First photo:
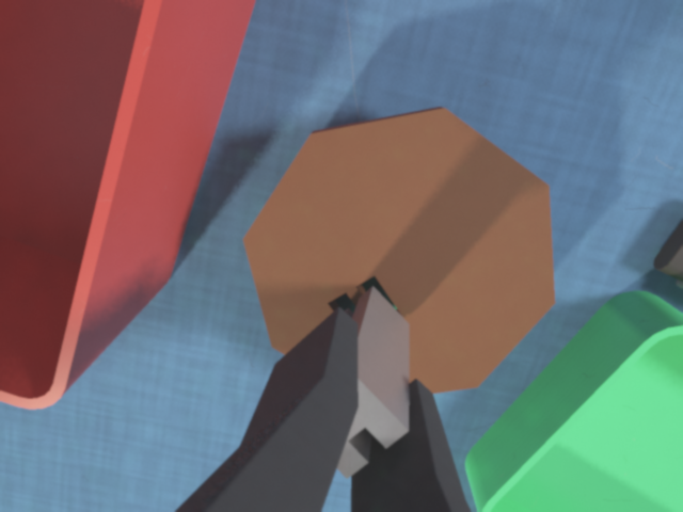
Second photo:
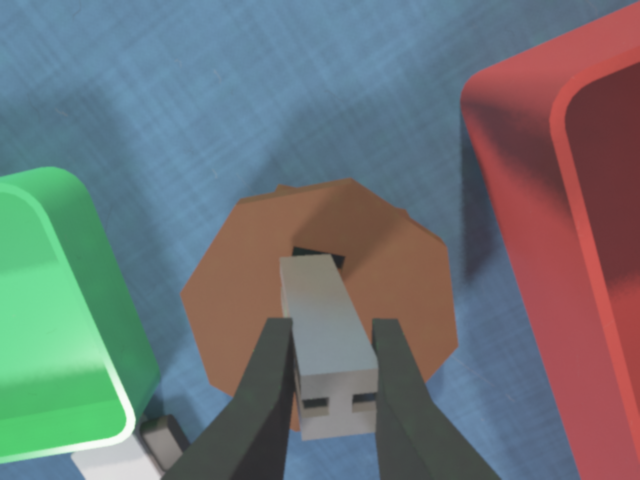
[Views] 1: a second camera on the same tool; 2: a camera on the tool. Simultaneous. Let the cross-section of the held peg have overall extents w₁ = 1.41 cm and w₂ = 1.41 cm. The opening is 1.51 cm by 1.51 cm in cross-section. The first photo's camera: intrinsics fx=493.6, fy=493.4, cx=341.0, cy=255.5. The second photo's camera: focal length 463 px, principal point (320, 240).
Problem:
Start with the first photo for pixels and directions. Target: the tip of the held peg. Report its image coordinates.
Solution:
(371, 321)
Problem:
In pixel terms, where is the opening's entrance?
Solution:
(365, 310)
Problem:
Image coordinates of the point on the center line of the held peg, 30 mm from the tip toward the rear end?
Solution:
(361, 368)
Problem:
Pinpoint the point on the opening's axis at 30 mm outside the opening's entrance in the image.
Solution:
(368, 371)
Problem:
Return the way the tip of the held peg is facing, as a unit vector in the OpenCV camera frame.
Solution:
[0.14, -0.20, 0.97]
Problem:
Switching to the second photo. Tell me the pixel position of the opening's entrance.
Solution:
(314, 275)
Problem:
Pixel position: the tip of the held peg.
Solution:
(305, 278)
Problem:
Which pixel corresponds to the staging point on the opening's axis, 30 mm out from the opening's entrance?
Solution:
(309, 328)
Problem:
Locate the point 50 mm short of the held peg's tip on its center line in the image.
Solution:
(338, 395)
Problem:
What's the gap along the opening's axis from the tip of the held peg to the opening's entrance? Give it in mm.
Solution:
2.9 mm
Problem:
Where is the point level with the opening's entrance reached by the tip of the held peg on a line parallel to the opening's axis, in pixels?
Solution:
(306, 274)
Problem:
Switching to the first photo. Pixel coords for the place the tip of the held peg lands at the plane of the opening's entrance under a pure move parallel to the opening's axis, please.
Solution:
(371, 316)
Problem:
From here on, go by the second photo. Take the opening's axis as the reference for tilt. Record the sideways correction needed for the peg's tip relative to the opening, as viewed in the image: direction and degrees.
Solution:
Right, 10.2°
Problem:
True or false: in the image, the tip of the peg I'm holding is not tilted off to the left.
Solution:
False
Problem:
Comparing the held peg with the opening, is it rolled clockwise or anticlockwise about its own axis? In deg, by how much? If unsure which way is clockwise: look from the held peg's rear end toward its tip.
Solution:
anticlockwise, 11.5 degrees
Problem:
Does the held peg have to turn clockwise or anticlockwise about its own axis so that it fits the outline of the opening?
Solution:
clockwise
